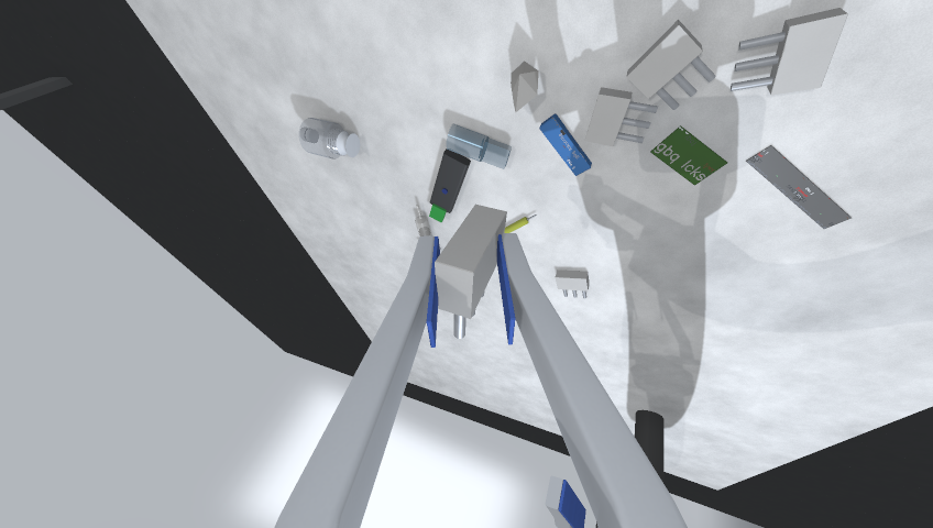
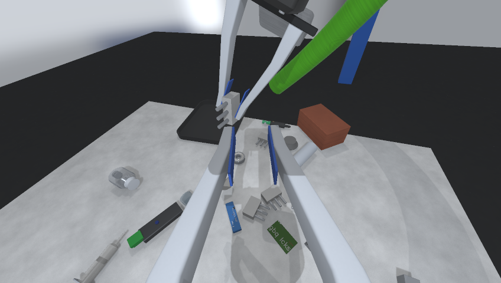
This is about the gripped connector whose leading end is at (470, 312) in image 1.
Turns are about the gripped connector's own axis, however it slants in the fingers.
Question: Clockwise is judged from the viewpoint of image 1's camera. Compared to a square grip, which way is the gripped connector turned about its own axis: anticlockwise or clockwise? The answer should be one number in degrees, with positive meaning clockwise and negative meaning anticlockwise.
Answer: 22
